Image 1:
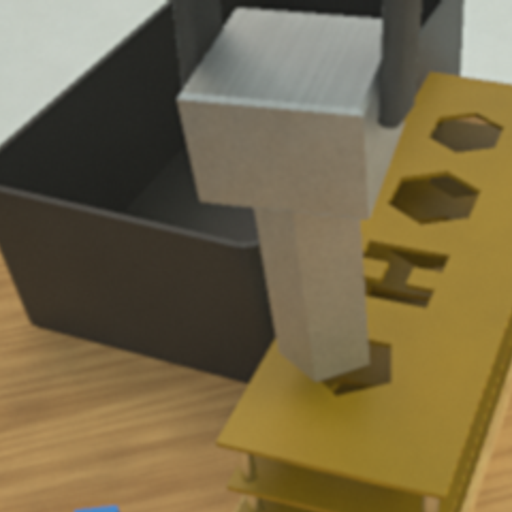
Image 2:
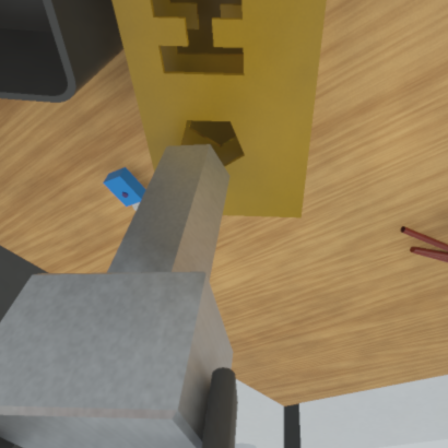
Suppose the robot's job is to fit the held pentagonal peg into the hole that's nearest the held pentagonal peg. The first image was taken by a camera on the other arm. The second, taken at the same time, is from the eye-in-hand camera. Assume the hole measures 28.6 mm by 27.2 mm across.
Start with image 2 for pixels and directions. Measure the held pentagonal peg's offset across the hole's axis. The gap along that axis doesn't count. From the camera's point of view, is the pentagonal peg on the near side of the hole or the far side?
The far side.
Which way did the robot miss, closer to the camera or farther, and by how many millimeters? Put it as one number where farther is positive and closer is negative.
+6.7 mm
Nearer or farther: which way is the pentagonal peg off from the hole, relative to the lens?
Farther
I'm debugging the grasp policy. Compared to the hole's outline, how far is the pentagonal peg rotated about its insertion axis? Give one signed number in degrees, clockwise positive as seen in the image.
-6°
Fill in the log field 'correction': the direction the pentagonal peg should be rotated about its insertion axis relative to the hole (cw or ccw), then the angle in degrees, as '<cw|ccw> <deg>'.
cw 6
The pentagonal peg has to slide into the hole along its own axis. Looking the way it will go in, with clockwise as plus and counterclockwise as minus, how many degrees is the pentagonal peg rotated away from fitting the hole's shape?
-6°
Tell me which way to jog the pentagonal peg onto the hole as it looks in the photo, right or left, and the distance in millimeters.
Right, 3.7 millimeters
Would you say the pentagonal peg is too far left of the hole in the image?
Yes
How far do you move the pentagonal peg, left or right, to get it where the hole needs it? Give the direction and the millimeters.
3.7 mm right
